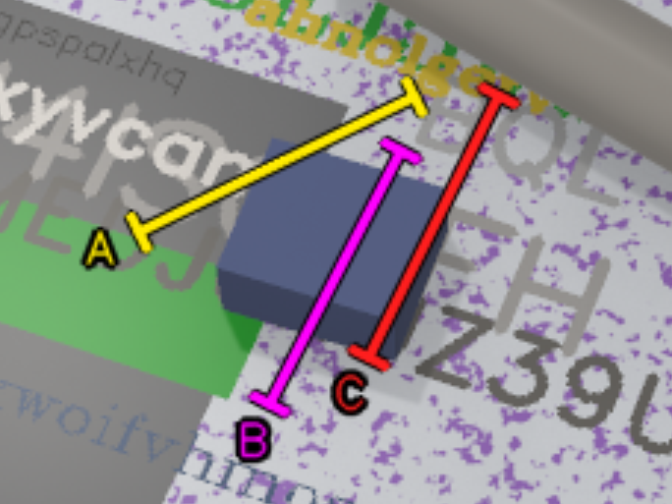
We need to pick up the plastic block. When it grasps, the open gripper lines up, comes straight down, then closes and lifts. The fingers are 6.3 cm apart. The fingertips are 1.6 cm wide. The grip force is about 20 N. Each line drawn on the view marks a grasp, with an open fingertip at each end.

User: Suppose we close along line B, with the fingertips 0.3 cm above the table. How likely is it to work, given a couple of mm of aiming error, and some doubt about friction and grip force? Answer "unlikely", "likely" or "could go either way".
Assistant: likely
